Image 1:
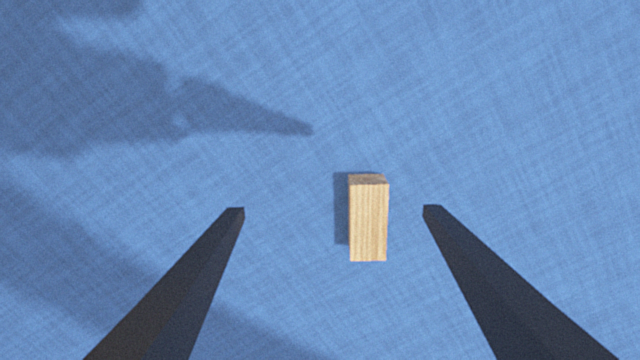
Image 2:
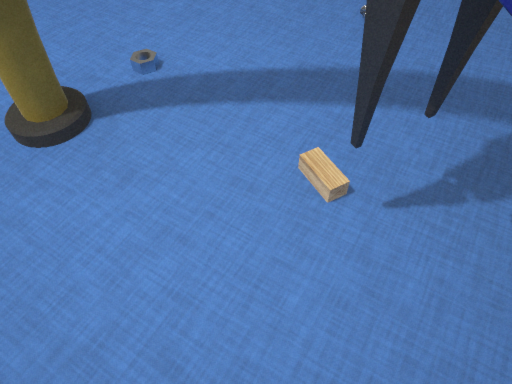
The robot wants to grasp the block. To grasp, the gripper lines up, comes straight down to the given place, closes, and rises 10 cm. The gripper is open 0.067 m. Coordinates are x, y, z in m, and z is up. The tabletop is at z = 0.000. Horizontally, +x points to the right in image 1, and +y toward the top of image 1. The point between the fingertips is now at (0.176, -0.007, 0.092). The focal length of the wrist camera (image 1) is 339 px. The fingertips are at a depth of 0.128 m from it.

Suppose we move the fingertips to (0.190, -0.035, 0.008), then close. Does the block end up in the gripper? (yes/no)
yes

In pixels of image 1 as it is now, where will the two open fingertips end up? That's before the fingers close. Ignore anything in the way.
(298, 195) and (403, 193)

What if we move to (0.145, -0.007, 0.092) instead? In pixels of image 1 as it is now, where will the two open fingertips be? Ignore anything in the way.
(164, 212) and (341, 209)

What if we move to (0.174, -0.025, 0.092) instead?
(244, 253) and (413, 251)

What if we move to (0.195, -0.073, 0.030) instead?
(305, 265) and (414, 264)

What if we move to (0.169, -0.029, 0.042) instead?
(255, 208) and (379, 207)

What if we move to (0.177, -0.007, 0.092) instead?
(247, 212) and (425, 210)

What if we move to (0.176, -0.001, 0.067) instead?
(256, 175) and (408, 173)

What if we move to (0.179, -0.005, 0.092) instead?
(252, 208) and (431, 206)

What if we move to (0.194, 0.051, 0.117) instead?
(279, 47) and (549, 41)
